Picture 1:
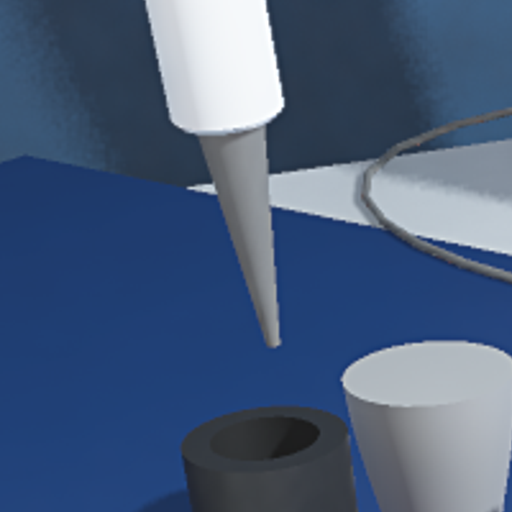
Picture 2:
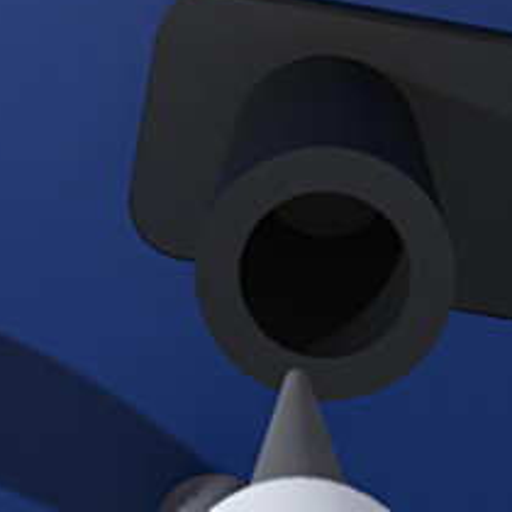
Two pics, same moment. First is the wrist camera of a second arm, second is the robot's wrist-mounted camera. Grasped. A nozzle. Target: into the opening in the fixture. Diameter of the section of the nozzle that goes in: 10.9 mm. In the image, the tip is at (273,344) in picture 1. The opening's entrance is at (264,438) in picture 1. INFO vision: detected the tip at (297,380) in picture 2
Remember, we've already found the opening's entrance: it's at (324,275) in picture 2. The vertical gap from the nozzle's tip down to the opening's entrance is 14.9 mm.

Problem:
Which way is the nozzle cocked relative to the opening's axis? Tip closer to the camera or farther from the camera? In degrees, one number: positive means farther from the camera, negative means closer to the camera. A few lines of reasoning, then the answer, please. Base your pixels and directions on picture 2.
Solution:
If it were straight, the nozzle would be seen about 25° from end-on
It's seen about 20° from end-on
Its rear end leans 25 - 20 = 5° closer to the camera, so its tip points farther from the camera
Final answer: +5
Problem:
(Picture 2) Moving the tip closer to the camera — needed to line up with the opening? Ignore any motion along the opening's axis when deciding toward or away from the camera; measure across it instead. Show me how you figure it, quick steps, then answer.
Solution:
Picture 2: tip at (297,380), opening at (324,275)
Picture 1: tip at (273,344), opening at (264,438)
Let g be the gap along the axis, d the offset away from picture 2's camera, and s the offset to the right in picture 2
s ≈ -2.4 mm
In picture 2 it looks 9.7 mm out along the axis: 0.36 g + 0.93 d + 0.02 s = 9.7
In picture 1 it looks 15.3 mm out along the axis: 0.92 g + 0.37 d + 0.11 s = 15.3
Solving: g = 15.0 mm, d = 4.7 mm
Final answer: Yes
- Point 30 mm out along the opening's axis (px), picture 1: (239,267)
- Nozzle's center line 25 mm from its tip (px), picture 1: (245,202)
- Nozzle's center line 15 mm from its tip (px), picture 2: (297,447)
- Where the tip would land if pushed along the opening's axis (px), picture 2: (300,317)
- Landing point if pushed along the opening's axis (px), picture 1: (285,426)
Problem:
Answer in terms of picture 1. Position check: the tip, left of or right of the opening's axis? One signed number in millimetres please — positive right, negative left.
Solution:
+3.7
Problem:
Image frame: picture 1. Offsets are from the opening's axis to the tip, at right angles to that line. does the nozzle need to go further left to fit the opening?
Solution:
yes
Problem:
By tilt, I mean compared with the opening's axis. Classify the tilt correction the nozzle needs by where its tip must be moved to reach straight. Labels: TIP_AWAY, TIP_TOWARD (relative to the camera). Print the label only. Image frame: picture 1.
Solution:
TIP_TOWARD
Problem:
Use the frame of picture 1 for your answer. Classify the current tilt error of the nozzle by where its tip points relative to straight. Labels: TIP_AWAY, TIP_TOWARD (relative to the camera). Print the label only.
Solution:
TIP_AWAY
